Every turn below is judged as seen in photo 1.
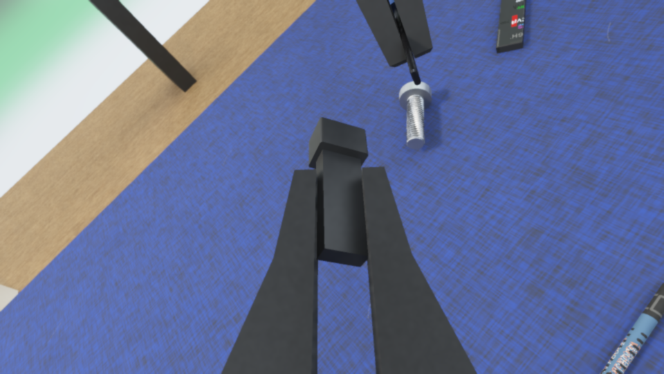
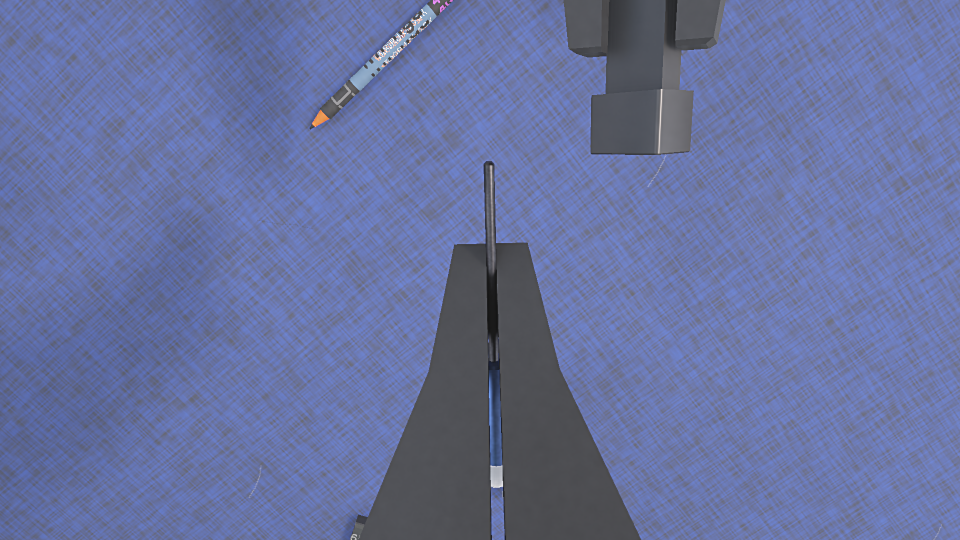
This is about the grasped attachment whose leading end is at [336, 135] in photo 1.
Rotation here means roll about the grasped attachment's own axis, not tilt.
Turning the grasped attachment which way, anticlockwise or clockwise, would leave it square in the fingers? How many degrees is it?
Anticlockwise, 23.8°

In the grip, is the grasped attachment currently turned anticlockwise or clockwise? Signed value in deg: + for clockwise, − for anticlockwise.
23.8

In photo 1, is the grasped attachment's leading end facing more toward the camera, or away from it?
Away
